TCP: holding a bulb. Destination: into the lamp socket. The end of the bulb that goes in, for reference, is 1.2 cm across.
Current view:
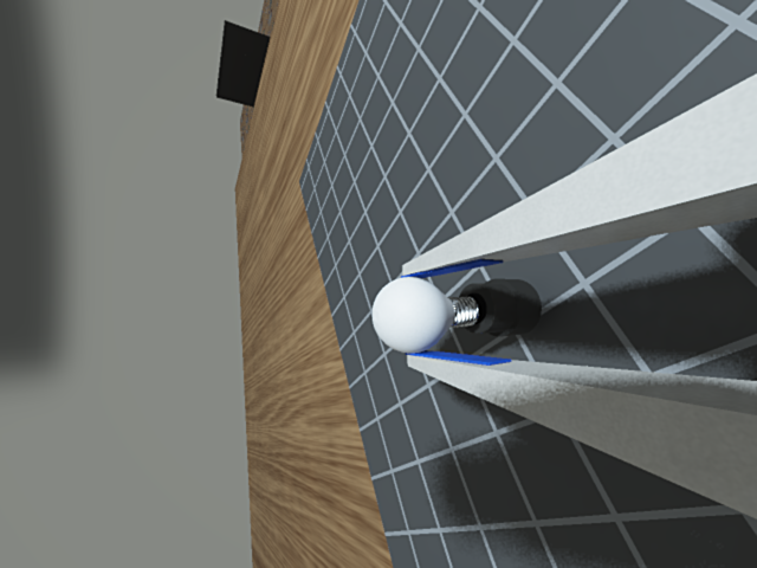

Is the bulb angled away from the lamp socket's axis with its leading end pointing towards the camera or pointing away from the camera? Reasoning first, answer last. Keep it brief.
If it were straight, the bulb would be seen about 44° from end-on
It's seen about 48° from end-on
Its back end leans 48 - 44 = 4° away from the camera, so its leading end points towards the camera
Answer: Towards
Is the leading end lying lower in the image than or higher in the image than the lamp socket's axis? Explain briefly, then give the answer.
Leading end at (468, 311), lamp socket at (474, 308)
Gap along the axis ≈ 5.2 mm
Pushed straight in, it lands at (477, 310)
Its miss has a component of 2.4 px down in the image
Scale that way ≈ 2.44 px/mm
Offset = 2.4 / 2.44 = 1.0 mm
Answer: Lower
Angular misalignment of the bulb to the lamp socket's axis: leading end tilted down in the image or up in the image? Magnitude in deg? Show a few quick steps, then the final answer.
Leading end at (468, 311)
30 mm back along its center line: (404, 315)
If it were straight, that would be at (407, 313)
The difference has a component of 1.3 px down in the image
At about 2.79 px/mm, that's 1.3 / 2.79 = 0.5 mm
Its back end leans asin(0.5 / 30) = 1° that way, so its leading end points up in the image
Answer: 1 degree up
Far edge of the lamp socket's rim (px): (463, 308)
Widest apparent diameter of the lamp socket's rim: 32 px
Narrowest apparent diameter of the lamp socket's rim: 24 px
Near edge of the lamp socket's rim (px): (486, 307)
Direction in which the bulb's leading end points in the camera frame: [0.90, -0.01, 0.44]
